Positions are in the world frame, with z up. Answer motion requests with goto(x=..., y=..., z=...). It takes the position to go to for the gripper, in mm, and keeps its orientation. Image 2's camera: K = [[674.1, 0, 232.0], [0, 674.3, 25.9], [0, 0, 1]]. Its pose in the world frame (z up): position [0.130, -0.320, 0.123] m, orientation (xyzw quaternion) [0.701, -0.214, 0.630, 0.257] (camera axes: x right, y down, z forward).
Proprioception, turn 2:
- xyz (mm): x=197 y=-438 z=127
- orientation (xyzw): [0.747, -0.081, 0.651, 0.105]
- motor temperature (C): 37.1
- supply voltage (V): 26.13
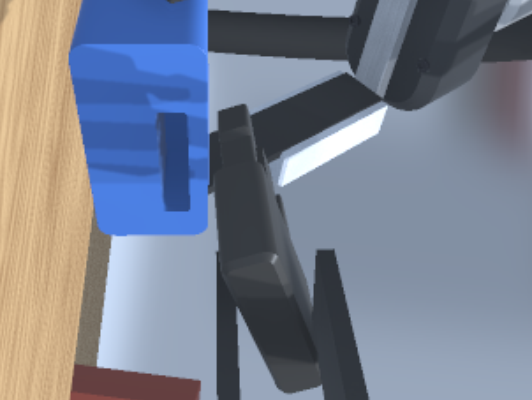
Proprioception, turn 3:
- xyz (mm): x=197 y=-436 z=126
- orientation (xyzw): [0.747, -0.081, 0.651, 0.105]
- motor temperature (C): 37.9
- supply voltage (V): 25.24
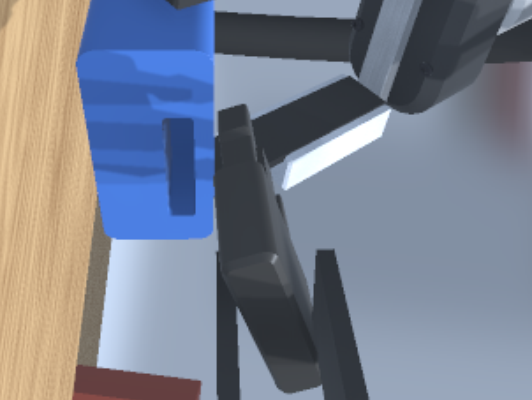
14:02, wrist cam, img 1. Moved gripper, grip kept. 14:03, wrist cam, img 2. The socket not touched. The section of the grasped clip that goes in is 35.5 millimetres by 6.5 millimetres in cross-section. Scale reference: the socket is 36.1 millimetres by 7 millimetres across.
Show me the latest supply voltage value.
25.24 V
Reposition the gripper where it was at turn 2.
goto(x=197, y=-438, z=127)
